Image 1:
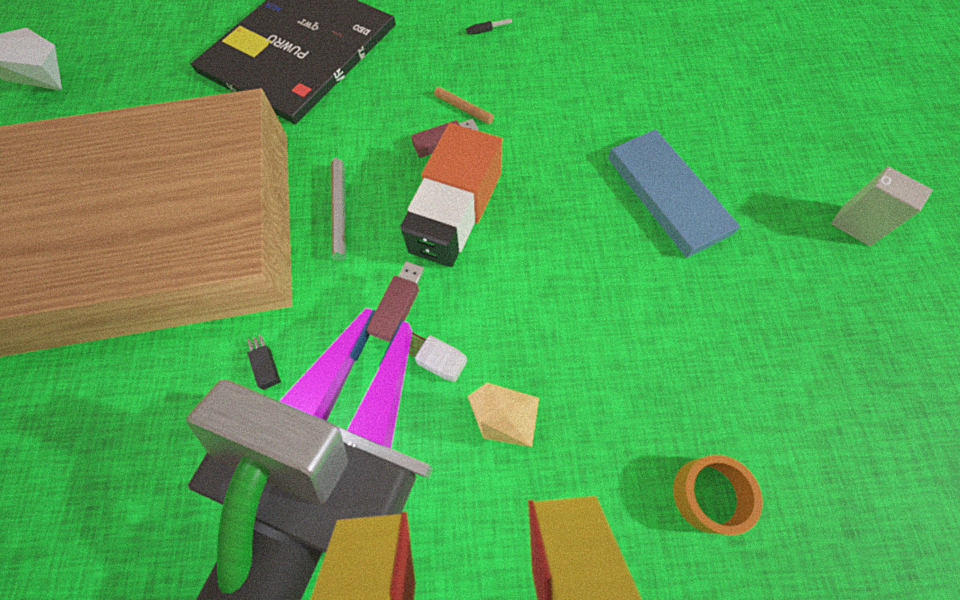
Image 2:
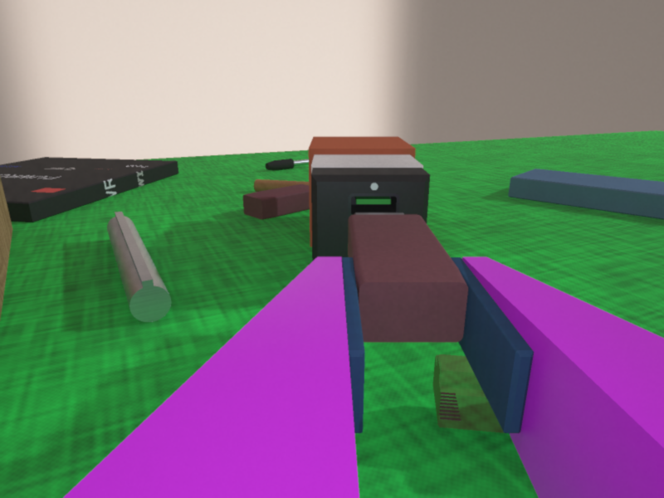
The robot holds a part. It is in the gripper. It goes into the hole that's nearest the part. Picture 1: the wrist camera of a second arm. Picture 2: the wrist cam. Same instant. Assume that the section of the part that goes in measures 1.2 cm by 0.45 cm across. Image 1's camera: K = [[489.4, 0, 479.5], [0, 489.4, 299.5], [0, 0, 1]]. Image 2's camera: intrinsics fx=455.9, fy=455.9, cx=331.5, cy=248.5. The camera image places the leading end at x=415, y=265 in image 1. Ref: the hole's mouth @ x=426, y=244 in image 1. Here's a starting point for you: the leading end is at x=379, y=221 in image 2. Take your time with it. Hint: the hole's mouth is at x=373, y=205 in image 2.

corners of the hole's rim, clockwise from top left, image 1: x=416, y=238, x=435, y=245, x=436, y=249, x=417, y=243
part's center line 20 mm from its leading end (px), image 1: x=401, y=293
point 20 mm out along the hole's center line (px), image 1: x=413, y=270
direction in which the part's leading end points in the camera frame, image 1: [0.36, -0.85, 0.37]
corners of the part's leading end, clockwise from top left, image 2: x=354, y=212, x=403, y=212, x=403, y=230, x=354, y=230
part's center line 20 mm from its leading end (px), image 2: x=388, y=247
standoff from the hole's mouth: 16.5 mm
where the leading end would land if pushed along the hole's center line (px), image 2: x=373, y=205
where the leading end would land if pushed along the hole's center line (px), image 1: x=426, y=244
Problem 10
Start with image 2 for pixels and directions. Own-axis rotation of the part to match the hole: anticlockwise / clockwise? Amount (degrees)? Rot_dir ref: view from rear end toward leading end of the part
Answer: 0°
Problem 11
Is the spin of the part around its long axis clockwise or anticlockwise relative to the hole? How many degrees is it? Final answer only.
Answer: 0°
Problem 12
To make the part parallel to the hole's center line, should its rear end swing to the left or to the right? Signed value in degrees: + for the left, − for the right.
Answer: 0
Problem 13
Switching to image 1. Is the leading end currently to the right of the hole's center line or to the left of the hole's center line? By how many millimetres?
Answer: 0.1 mm left
